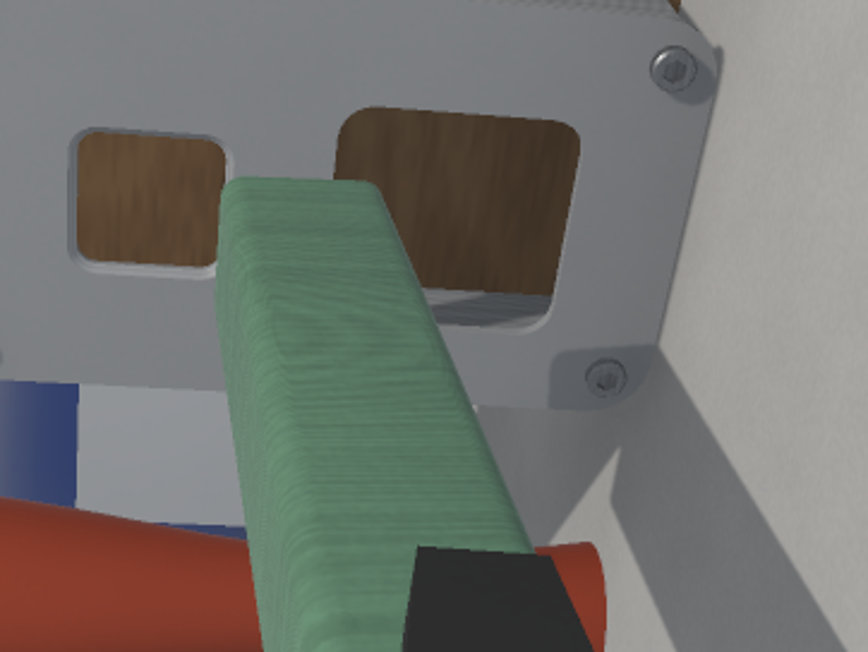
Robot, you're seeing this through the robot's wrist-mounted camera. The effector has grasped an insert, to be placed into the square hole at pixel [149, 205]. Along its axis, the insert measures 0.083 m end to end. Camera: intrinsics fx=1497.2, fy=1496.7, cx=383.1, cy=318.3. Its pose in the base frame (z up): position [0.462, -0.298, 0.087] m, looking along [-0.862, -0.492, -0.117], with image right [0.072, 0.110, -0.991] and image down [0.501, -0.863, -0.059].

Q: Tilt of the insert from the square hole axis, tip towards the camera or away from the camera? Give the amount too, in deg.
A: away, 4°

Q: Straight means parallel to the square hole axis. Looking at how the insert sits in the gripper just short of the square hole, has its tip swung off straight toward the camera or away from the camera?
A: Its tip has swung 4° away from the camera.
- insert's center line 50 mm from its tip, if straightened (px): x=313, y=565
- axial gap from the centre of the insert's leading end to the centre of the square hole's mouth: 20 mm
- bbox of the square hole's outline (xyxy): [75, 133, 227, 274]

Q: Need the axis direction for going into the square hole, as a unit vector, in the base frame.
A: [-1.00, 0.00, 0.00]
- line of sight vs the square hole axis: 26°

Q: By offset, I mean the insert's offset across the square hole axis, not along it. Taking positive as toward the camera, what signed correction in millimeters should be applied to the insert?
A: -5 mm

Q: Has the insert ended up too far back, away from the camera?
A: No
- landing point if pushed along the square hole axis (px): x=293, y=173

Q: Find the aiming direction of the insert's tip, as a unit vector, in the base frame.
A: [-0.99, -0.07, 0.08]
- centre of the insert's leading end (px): x=297, y=253

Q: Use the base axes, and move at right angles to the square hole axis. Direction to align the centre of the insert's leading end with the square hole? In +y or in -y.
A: -y

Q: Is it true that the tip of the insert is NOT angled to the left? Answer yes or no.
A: no

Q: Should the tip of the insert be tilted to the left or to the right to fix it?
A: The tip should be tilted to the right.
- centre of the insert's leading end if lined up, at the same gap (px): x=138, y=289
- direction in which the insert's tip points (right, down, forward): [-0.16, -0.45, 0.88]
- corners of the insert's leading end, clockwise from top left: x=221, y=175, x=384, y=181, x=368, y=326, x=212, y=323
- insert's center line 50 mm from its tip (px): x=373, y=530

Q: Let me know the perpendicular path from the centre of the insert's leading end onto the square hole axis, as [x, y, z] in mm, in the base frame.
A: [0.0, -5.4, 16.1]
